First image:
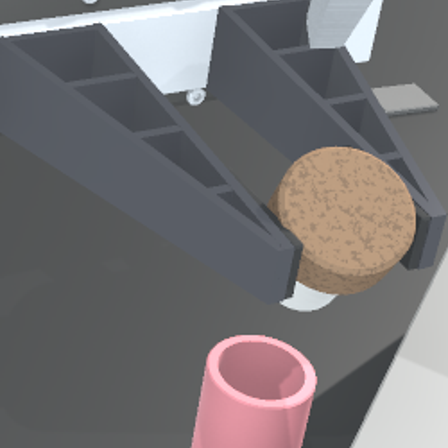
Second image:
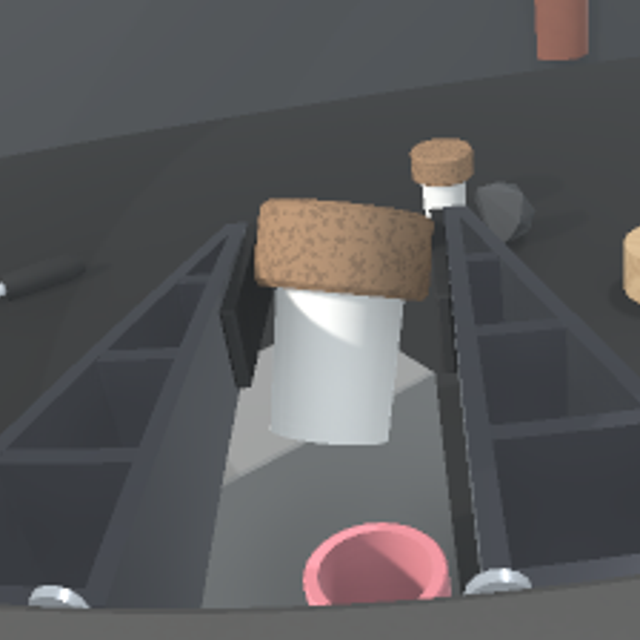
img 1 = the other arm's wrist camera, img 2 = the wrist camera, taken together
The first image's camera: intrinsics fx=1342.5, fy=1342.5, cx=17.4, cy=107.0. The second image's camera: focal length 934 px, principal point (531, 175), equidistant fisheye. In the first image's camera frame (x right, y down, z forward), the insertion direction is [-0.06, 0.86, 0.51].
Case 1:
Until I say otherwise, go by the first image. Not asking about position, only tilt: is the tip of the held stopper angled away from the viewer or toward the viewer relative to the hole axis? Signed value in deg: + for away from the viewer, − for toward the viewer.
30

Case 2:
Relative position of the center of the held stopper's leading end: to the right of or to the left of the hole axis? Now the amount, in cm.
0.38 cm right

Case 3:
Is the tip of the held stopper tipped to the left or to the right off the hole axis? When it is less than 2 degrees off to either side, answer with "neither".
Left
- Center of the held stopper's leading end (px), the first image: (299, 270)
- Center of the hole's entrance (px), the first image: (261, 369)
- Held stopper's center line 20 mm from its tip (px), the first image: (326, 236)
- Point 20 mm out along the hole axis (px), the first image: (275, 301)
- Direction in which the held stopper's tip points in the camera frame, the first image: [-0.09, 0.46, 0.88]
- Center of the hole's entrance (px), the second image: (374, 571)
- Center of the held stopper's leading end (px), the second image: (329, 434)
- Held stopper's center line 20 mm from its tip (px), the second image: (339, 307)
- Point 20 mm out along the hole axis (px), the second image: (358, 486)
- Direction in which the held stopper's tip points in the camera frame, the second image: [-0.08, 0.99, -0.14]
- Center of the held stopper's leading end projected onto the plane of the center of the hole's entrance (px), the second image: (356, 564)
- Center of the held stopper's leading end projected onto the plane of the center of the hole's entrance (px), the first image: (278, 372)

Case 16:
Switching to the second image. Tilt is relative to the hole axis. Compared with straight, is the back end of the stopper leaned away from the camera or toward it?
Away from the camera

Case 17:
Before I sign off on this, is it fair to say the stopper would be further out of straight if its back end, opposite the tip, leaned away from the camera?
Yes

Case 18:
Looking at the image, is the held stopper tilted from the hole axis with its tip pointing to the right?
No
